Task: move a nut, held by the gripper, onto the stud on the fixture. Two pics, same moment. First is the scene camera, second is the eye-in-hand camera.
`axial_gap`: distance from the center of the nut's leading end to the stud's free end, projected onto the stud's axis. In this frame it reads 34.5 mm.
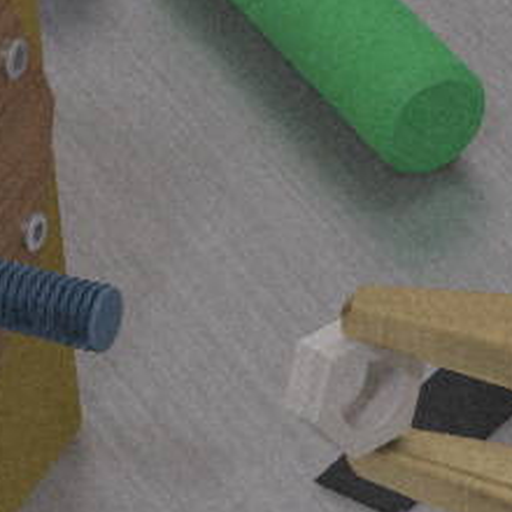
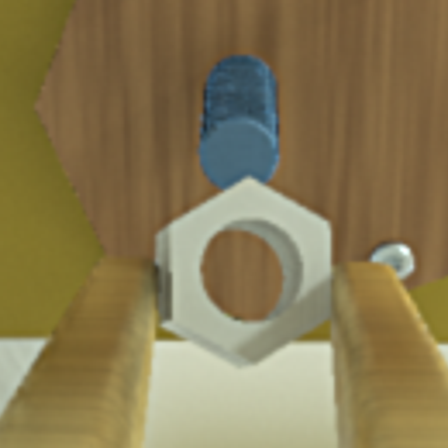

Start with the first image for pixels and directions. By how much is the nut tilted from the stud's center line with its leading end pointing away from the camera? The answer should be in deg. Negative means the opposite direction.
31

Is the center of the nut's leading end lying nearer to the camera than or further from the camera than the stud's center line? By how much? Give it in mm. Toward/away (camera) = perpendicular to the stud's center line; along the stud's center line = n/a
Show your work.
The first image: leading end at (336, 375), stud at (108, 320)
The second image: leading end at (234, 278), stud at (238, 157)
Let g be the gap along the axis, d the offset away from the first image's camera, and s the offset downward in the first image
s ≈ -0.1 mm
In the first image it looks 31.9 mm out along the axis: 0.92 g + 0.38 d = 31.9
In the second image it looks 0.0 mm across the axis (right is positive): -0.65 d - 0.76 s = 0.0
Solving: g = 34.6 mm, d = 0.1 mm
Answer: further, 0.1 mm

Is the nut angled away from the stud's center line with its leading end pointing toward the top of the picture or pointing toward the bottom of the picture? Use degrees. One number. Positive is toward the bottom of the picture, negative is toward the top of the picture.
-10
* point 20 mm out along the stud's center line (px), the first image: (239, 352)
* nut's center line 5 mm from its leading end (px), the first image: (356, 387)
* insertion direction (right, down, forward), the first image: [-0.93, -0.24, 0.26]
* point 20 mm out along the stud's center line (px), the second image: (236, 221)
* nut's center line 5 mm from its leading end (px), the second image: (244, 273)
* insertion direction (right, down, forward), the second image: [0.02, -0.44, 0.90]
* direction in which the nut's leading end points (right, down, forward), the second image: [-0.19, 0.08, 0.98]
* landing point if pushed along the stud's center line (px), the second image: (238, 158)
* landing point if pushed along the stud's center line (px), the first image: (109, 319)
